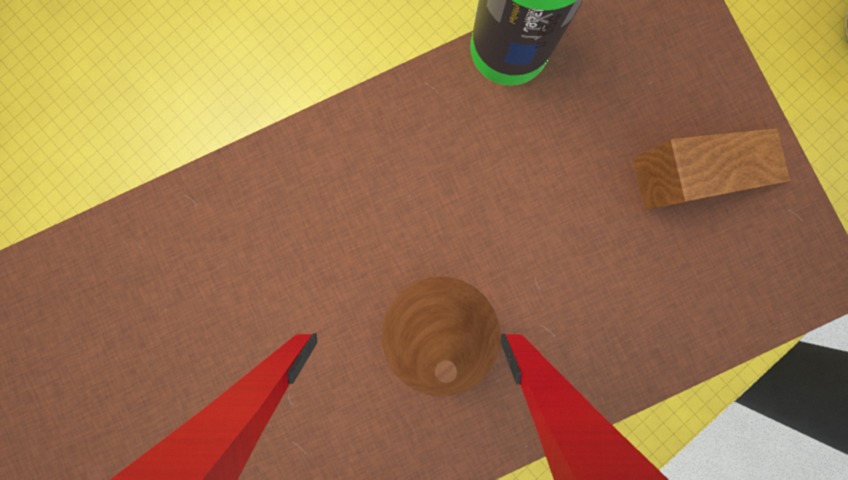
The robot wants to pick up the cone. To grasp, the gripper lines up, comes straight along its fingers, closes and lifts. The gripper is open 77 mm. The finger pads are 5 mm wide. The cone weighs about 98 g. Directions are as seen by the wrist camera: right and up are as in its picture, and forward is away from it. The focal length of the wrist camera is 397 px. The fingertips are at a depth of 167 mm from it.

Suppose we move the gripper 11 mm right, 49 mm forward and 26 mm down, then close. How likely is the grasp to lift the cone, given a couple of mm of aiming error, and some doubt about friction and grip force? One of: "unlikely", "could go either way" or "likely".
could go either way

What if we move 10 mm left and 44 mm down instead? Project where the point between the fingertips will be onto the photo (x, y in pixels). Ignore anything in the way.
[384, 443]

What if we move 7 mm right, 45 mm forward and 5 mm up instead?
[425, 308]
